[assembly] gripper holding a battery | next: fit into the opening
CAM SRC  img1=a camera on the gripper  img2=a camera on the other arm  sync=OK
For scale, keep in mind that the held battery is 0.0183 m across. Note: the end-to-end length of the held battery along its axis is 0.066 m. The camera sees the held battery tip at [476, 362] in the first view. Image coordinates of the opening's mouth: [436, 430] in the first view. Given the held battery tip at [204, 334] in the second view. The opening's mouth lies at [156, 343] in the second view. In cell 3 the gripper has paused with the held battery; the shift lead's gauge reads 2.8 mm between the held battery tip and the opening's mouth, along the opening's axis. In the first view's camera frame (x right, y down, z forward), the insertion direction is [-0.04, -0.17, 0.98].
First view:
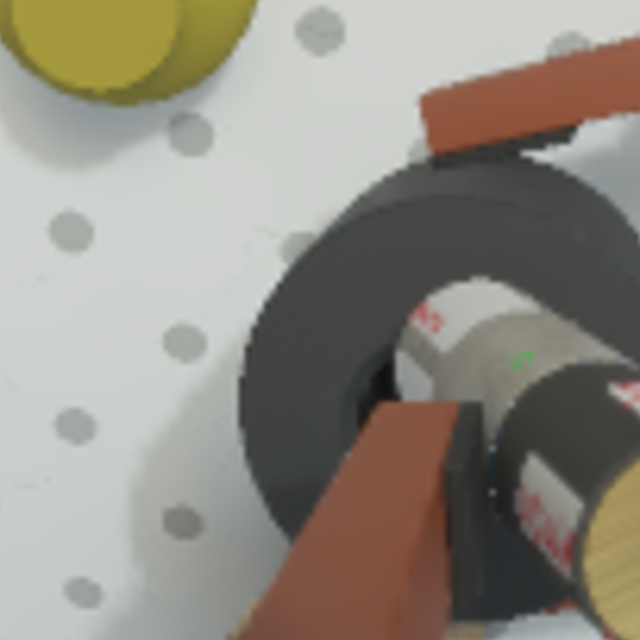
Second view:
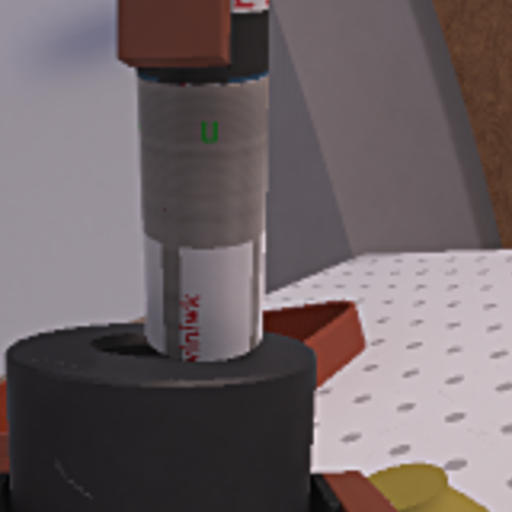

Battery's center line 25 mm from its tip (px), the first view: [539, 417]
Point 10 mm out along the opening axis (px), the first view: [426, 458]
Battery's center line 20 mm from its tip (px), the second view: [203, 215]
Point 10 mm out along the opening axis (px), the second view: [157, 283]
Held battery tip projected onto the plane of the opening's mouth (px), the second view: [203, 351]
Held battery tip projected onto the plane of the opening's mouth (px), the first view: [478, 355]
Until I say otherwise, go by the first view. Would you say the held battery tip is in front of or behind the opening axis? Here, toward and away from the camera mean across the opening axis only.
In front
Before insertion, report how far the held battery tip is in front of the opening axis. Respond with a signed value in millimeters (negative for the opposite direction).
+9.9
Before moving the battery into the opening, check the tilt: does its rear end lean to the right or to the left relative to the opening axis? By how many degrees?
Right, 17°
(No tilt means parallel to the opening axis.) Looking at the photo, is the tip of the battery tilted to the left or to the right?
To the left.
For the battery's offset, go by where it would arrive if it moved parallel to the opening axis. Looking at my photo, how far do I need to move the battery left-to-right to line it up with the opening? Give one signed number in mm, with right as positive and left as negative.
-2.0 mm
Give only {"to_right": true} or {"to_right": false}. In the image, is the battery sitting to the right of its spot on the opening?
{"to_right": true}
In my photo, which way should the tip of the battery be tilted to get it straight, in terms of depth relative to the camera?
Toward the camera
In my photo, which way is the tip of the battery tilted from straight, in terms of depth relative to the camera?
Away from the camera
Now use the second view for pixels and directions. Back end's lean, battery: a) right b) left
b
